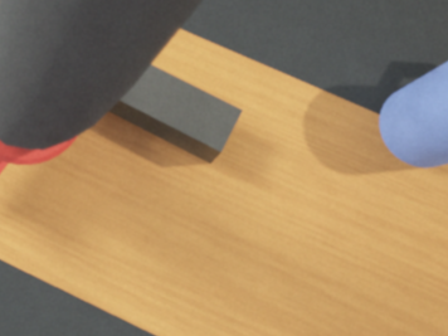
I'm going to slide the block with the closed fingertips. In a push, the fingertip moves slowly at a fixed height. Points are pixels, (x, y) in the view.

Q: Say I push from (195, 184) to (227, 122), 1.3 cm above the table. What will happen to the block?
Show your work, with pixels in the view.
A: In the view, it goes mostly up.
The center of mass is at (165, 108).
The push's line passes right of the center of mass.
Pushing up, right of the center of mass, turns it counterclockwise.
Answer: It slides, and turns counterclockwise by about 30° (seen from above).
